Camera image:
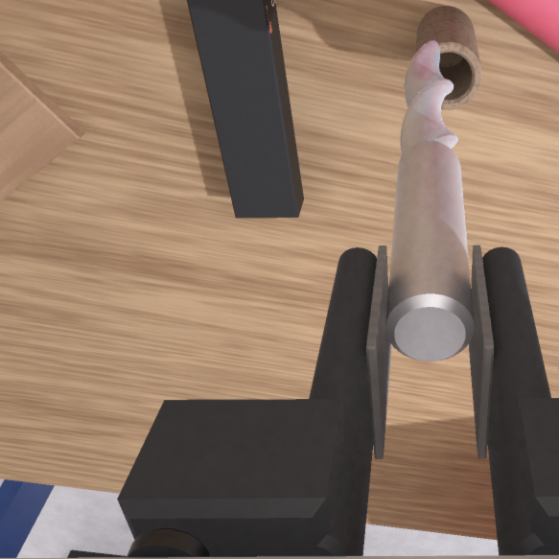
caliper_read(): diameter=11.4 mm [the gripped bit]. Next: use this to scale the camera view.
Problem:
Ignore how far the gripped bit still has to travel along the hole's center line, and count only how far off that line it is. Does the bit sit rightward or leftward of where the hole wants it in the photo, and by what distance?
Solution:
Leftward, 4.8 mm
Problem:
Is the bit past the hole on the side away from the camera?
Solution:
No
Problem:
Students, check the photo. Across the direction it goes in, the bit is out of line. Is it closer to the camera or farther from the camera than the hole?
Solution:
Closer
